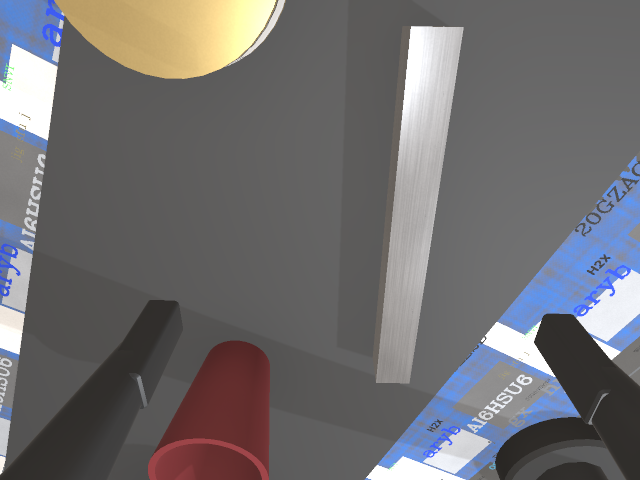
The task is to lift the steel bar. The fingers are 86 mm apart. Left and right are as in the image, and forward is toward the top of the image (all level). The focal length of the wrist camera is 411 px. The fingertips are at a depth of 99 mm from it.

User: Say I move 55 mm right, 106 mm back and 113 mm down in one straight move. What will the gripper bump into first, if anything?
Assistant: Nothing

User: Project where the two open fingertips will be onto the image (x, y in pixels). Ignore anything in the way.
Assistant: (359, 337) and (502, 341)

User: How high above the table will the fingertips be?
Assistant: 9 mm

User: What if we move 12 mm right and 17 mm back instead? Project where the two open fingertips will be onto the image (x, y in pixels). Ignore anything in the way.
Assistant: (238, 368) and (567, 379)

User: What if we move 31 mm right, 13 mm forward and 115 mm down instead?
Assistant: (320, 139) and (502, 145)
